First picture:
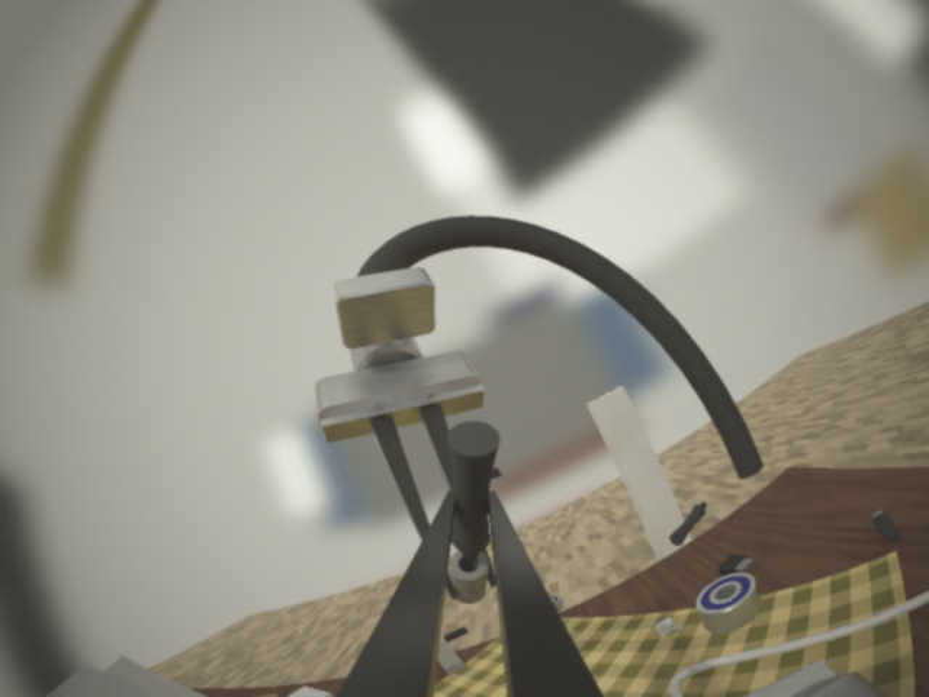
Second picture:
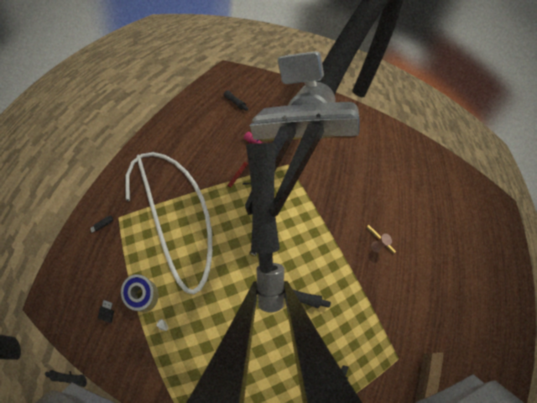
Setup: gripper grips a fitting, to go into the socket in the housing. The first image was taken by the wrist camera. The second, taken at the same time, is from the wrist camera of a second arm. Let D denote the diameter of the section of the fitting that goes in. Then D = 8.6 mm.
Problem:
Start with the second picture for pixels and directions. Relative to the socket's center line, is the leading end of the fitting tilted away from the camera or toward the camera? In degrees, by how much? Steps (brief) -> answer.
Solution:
If it were straight, the fitting would be seen about 64° from end-on
It's seen about 64° from end-on
Its rear end leans 64 - 64 = 0°
Final answer: 0°
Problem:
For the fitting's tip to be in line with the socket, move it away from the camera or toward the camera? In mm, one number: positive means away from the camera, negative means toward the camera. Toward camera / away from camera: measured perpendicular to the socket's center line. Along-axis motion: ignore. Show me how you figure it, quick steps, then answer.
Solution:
The second picture: leading end at (266, 270), socket at (270, 267)
The first picture: leading end at (470, 553), socket at (468, 563)
Let g be the gap along the axis, d the offset away from the second picture's camera, and s the offset to the right in the second picture
s ≈ -2.5 mm
In the second picture it looks -1.4 mm out along the axis: 0.91 g + 0.42 d = -1.4
In the first picture it looks 4.8 mm out along the axis: 0.48 g - 0.82 d - 0.32 s = 4.8
Solving: g = 0.6 mm, d = -4.5 mm
Final answer: 4.5
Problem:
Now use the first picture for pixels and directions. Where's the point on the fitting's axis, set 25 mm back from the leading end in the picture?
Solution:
(471, 523)
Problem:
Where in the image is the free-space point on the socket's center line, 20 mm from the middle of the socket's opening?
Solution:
(468, 541)
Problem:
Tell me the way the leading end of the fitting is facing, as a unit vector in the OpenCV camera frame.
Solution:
[-0.01, 0.86, 0.51]
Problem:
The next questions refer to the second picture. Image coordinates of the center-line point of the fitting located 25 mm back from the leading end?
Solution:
(264, 231)
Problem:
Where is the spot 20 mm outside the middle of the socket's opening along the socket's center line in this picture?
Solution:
(269, 238)
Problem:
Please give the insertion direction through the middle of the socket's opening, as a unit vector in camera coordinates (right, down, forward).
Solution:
[0.02, 0.99, 0.16]
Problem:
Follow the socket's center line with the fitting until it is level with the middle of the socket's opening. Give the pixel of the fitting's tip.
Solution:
(266, 271)
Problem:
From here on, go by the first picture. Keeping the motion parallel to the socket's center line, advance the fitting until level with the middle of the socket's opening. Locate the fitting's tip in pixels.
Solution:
(470, 554)
